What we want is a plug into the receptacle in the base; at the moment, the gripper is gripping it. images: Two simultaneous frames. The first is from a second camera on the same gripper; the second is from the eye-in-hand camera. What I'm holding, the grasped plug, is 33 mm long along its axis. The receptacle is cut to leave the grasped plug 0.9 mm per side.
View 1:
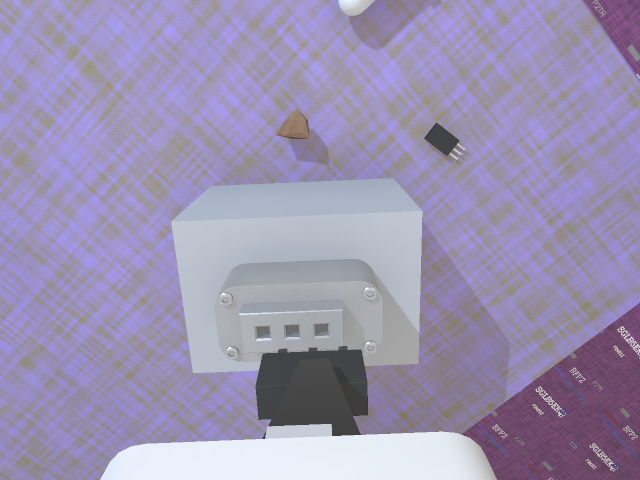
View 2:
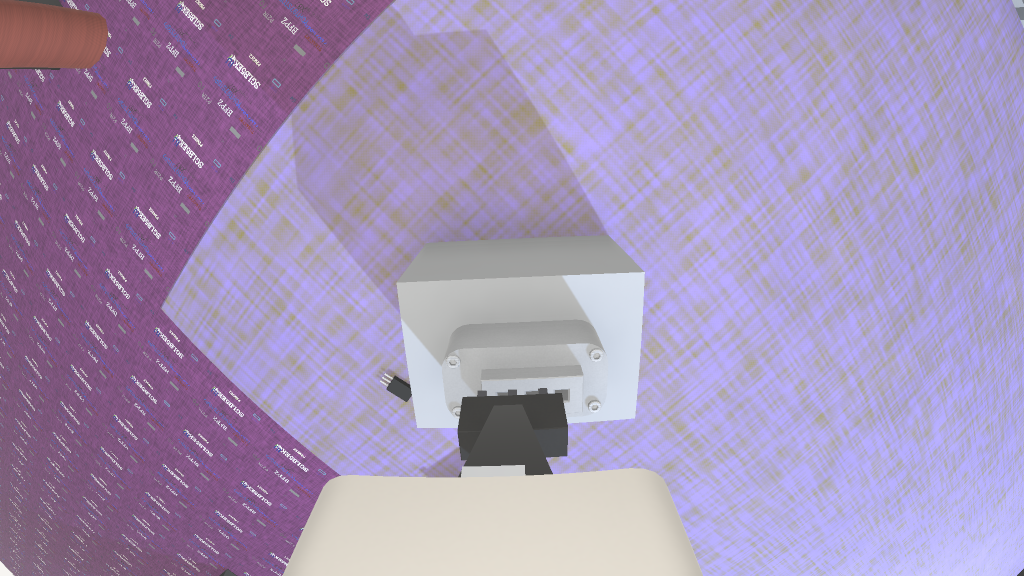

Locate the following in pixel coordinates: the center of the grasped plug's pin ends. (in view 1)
(313, 351)
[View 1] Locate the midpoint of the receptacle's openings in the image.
(292, 332)
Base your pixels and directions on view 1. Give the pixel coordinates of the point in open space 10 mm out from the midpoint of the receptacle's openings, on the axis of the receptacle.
(291, 344)
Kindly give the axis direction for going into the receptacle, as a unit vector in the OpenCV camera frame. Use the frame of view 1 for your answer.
[-0.01, -0.30, 0.95]
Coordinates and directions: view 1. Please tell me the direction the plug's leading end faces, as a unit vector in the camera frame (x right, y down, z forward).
[-0.01, -0.27, 0.96]
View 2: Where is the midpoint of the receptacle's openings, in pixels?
(532, 397)
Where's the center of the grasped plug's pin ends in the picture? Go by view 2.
(512, 393)
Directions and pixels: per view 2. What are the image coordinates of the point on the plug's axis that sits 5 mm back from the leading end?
(512, 400)
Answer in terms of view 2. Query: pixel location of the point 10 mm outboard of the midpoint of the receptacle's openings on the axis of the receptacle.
(534, 410)
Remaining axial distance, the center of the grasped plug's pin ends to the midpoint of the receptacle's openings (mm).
6 mm
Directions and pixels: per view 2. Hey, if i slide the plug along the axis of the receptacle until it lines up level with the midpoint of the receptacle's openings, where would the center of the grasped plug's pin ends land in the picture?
(512, 386)
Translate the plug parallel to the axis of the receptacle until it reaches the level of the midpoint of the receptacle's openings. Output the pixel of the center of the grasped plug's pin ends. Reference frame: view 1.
(313, 344)
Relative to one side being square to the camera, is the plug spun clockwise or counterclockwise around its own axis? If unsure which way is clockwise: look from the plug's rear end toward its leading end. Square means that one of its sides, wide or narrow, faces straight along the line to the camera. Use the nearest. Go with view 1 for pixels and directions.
Counterclockwise
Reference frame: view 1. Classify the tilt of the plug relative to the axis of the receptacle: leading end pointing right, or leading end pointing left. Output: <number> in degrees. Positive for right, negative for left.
0
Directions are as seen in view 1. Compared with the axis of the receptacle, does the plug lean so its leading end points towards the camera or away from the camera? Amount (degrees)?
Away, 2 degrees
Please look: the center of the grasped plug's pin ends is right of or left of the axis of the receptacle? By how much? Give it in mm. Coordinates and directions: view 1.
Right, 9 mm
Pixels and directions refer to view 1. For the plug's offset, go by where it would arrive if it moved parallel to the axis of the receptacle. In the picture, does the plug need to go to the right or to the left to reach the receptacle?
It needs to go to the left.
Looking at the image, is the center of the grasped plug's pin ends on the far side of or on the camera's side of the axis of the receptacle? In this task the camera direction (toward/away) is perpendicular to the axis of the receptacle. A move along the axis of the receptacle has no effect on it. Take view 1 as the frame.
Far side
